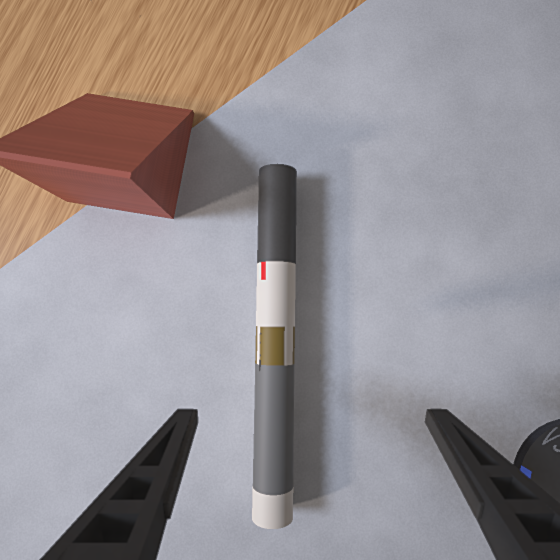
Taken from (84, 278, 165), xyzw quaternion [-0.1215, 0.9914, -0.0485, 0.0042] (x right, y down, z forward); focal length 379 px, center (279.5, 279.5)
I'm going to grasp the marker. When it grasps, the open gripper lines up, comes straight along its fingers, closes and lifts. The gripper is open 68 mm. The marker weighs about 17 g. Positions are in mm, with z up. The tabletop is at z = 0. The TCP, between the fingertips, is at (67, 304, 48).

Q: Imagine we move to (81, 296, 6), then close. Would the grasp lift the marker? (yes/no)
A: yes
